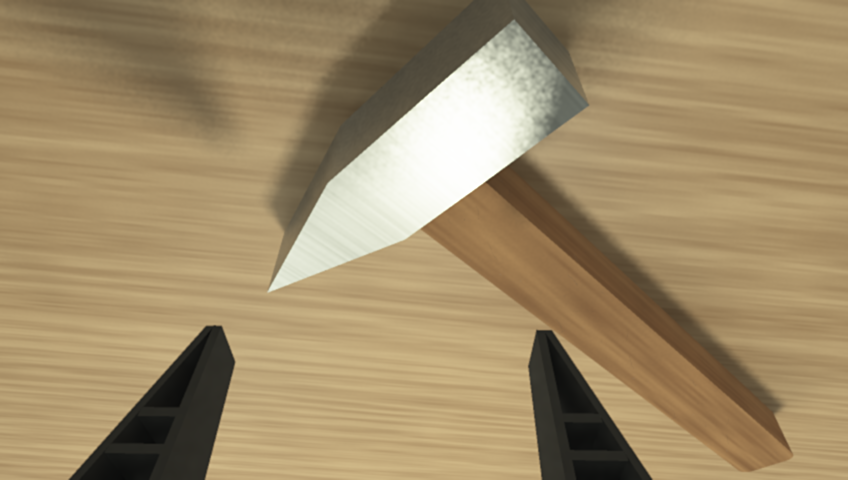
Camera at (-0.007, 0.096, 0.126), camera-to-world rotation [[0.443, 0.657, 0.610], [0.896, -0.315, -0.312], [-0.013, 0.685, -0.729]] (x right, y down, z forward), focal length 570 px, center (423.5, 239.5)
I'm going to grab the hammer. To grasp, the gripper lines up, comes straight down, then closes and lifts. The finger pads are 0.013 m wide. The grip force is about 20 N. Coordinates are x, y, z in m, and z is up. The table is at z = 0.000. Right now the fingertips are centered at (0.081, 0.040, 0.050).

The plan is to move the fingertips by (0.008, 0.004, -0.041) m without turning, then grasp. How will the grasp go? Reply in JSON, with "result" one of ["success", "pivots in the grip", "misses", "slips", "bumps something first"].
{"result": "bumps something first"}

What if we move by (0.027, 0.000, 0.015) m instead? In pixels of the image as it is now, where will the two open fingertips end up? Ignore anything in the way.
(287, 460) and (578, 464)

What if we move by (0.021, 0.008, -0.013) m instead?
(320, 341) and (581, 344)

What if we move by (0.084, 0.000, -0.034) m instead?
(408, 394) and (597, 397)

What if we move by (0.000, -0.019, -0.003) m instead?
(169, 352) and (453, 356)

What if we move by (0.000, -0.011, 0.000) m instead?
(192, 356) and (487, 360)

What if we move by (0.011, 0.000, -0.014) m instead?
(271, 321) and (538, 324)
